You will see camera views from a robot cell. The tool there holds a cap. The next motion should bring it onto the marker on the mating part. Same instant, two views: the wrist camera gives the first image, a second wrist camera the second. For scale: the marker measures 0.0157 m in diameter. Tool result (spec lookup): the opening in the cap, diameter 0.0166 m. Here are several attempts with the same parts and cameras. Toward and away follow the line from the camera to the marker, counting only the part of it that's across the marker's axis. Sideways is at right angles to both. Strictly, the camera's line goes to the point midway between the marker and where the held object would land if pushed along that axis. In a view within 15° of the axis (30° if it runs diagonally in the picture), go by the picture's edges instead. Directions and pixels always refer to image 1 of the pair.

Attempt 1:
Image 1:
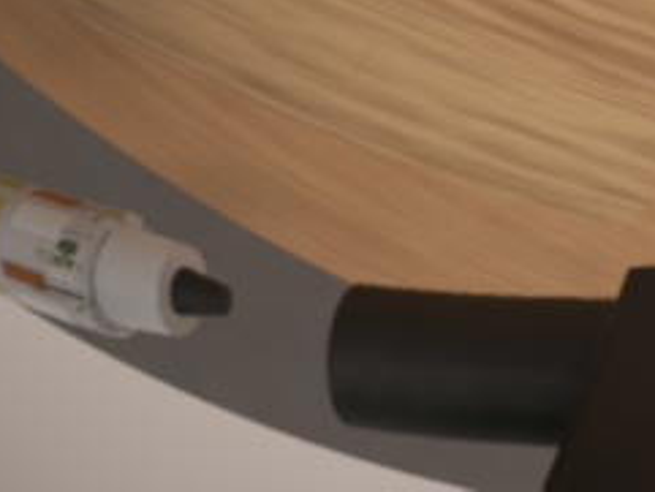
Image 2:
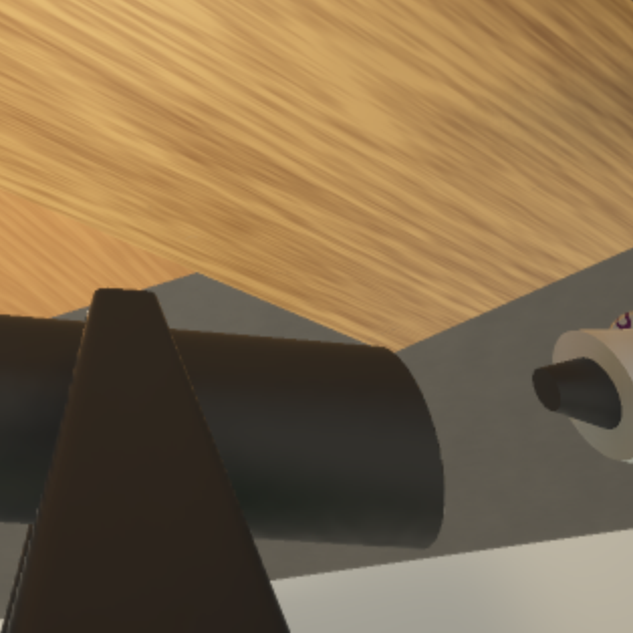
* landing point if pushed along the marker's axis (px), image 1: x=204, y=324
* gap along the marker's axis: 22.3 mm

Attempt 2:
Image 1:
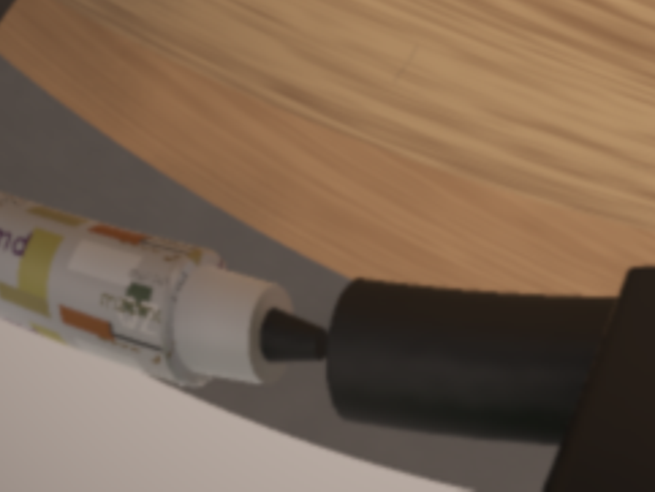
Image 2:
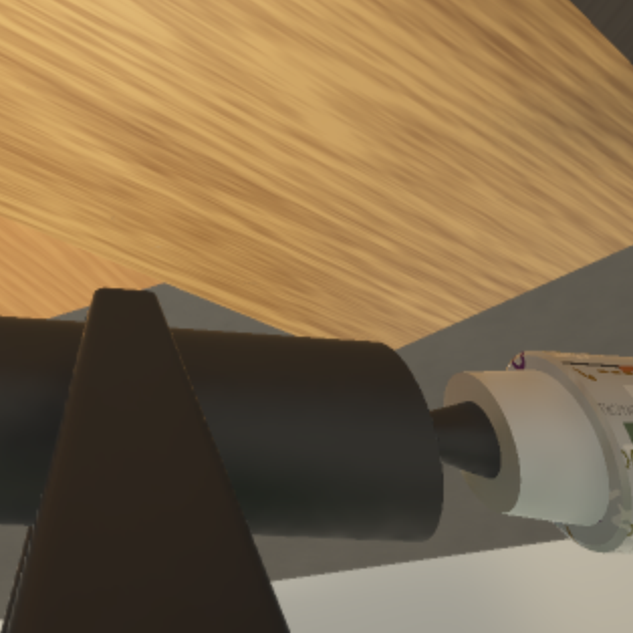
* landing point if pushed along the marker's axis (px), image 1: x=322, y=344
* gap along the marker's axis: 4.4 mm
